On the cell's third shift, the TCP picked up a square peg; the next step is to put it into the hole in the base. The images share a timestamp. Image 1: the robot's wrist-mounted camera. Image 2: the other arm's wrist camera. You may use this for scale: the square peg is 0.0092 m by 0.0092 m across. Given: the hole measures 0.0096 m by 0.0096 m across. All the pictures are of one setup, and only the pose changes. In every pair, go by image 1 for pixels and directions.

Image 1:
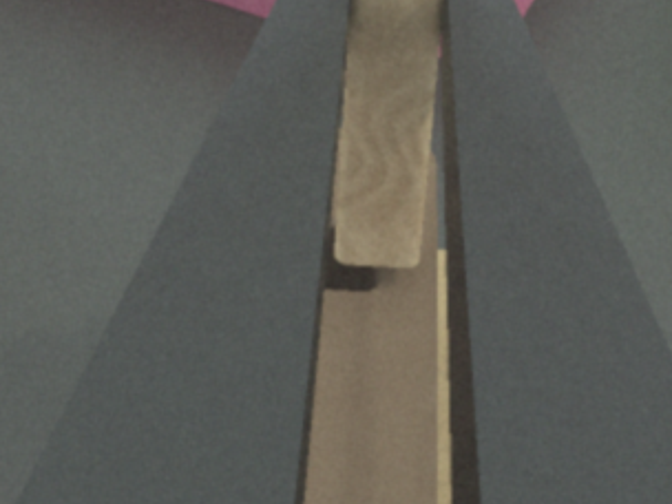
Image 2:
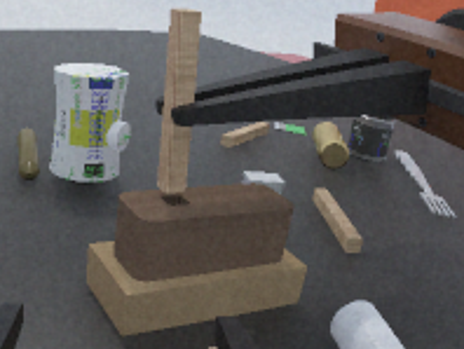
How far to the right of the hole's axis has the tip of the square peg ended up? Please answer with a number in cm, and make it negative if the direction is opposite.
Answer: 0.44

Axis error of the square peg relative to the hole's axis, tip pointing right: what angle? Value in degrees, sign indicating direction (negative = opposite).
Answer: -0.3
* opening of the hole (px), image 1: [337, 256]
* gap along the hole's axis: 0.33 cm

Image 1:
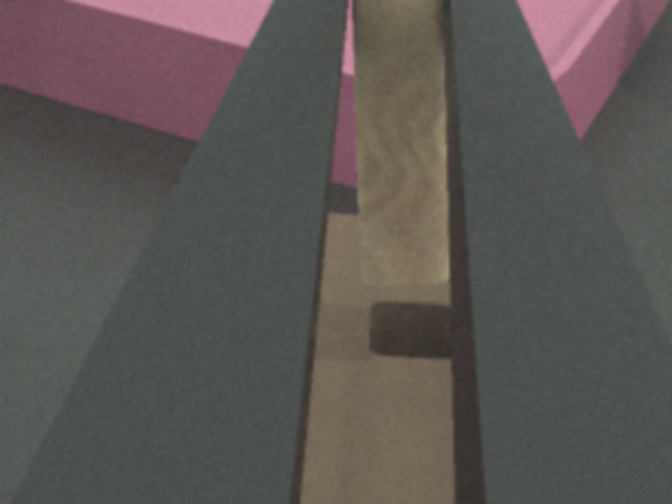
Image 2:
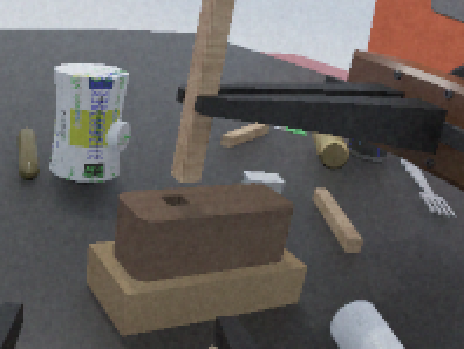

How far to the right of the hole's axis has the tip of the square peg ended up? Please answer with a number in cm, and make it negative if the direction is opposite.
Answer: -0.15

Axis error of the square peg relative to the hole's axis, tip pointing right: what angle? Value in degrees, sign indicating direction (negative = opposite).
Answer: 5.2
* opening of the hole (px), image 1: [413, 328]
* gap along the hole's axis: 1.03 cm
